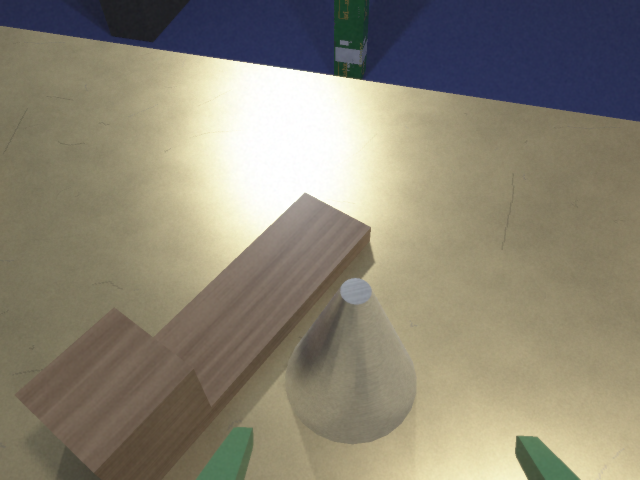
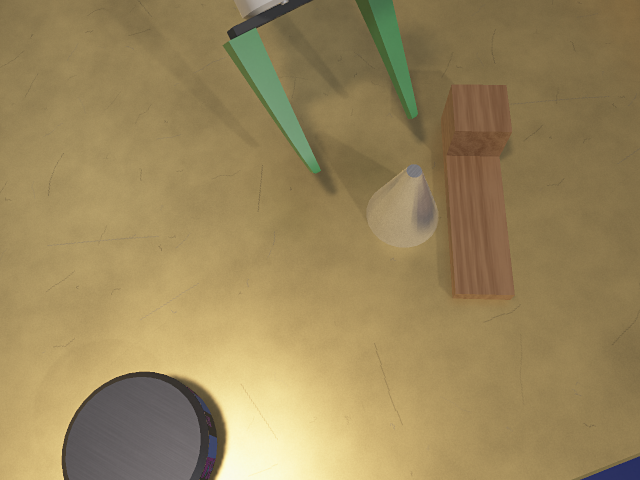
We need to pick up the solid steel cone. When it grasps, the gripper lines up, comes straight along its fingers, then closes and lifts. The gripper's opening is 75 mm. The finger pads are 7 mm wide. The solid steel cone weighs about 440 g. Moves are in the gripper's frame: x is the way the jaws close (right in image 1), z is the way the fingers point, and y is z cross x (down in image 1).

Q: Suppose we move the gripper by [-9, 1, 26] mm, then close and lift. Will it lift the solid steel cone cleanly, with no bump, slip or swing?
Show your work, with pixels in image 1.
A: Open fingertips: [238, 394] and [462, 400]
Their height above the table: 31 mm
Way in: clear.
Between the pads: nothing. They close 5 mm short of it.
Answer: No.
